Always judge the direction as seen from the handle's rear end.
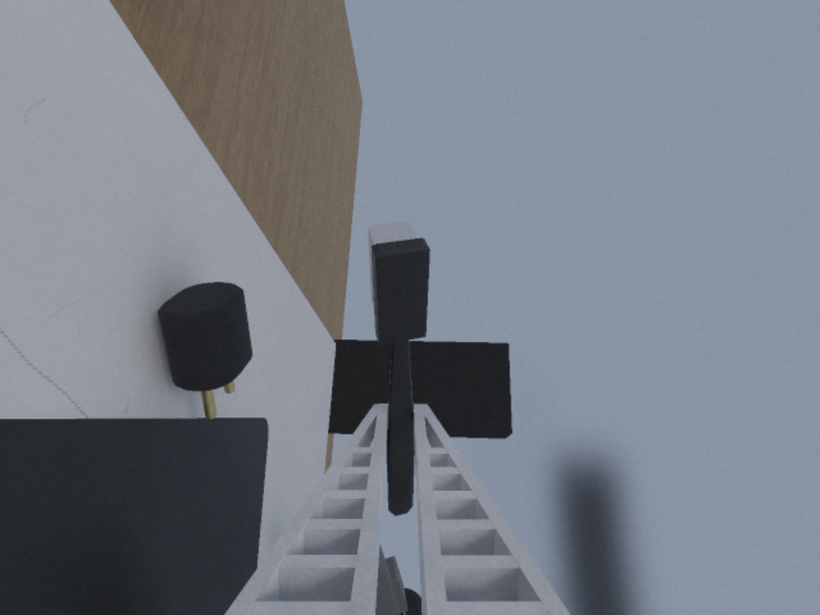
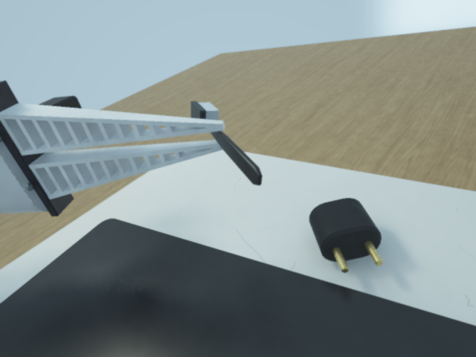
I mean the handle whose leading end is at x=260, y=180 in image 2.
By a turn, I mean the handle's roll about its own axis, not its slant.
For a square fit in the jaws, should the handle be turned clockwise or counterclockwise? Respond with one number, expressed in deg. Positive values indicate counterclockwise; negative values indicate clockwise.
-14
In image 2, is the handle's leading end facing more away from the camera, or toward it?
Toward
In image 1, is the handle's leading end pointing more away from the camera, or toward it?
Away
